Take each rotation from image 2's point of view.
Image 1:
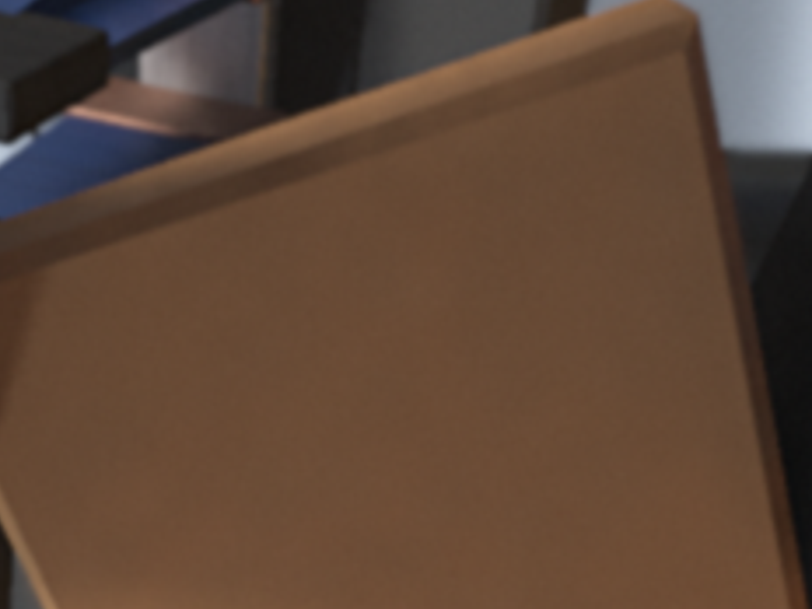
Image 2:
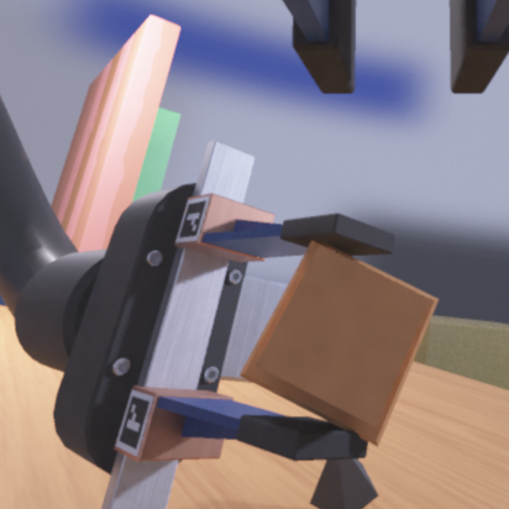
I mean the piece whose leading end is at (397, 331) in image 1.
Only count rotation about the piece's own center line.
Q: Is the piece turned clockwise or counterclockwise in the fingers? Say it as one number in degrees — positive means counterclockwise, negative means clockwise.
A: -17.6
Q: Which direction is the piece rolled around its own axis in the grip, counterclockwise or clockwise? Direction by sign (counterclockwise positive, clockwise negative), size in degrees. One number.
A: -17.6
